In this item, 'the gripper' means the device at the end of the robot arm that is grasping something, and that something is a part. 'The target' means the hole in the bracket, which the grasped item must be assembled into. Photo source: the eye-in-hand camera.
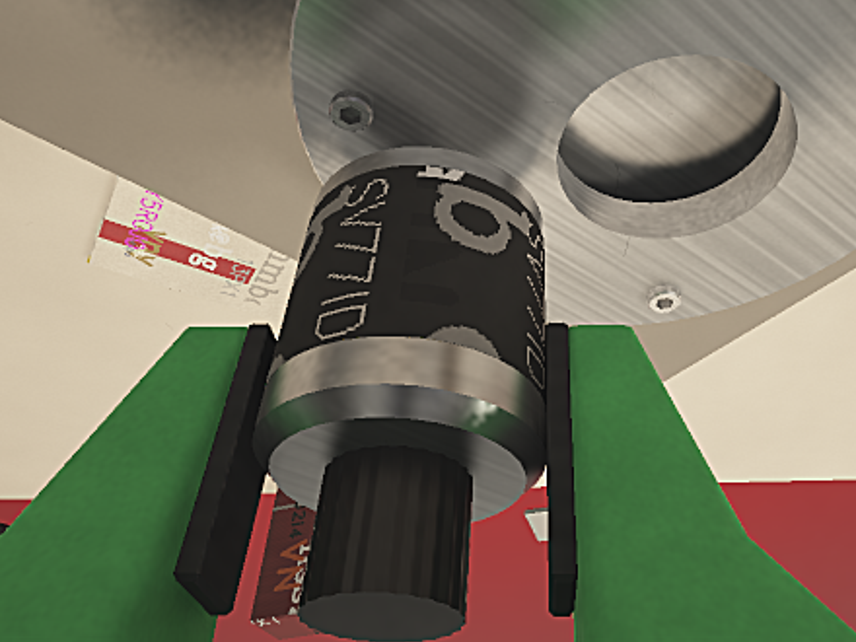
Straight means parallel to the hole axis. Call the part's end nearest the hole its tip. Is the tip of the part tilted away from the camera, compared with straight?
No
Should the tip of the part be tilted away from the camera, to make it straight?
Yes
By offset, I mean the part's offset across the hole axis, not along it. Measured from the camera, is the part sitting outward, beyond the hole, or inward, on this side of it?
Inward
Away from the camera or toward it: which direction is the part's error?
Toward the camera.
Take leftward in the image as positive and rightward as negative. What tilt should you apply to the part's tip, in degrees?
3°
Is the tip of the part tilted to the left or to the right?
The tip is tilted to the right.
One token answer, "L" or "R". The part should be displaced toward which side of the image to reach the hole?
R
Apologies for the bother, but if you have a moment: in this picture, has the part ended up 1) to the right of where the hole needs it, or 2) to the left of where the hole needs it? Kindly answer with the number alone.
2
